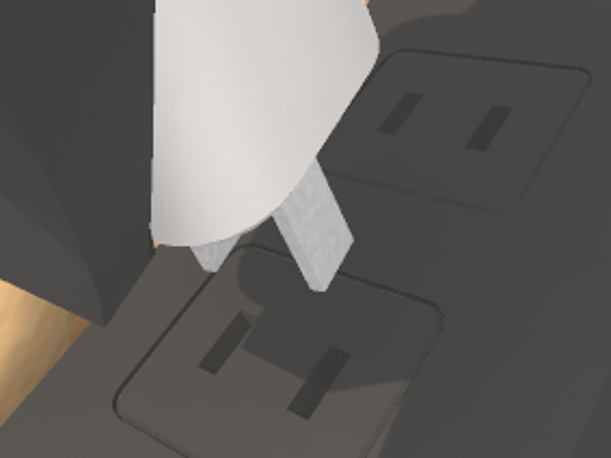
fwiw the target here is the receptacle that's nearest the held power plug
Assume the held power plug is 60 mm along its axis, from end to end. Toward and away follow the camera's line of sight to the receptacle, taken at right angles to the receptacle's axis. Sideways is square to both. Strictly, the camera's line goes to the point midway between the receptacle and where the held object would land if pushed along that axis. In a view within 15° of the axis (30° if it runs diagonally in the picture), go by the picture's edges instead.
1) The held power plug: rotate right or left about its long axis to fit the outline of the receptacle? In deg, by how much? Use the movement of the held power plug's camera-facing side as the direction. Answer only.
9° left
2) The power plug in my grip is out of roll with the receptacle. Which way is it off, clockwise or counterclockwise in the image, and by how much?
Counterclockwise, by 9°.
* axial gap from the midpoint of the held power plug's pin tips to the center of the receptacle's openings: 9.7 mm
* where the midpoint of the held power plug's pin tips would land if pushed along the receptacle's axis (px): (315, 318)
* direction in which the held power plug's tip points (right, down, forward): [0.34, 0.77, 0.55]
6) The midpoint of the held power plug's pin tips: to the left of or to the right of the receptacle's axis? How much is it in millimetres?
5.9 mm right
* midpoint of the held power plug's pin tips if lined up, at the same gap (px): (231, 301)
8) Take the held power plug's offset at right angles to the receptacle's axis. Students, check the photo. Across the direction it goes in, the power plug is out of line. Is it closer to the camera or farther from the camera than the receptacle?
Farther
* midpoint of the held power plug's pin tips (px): (278, 258)
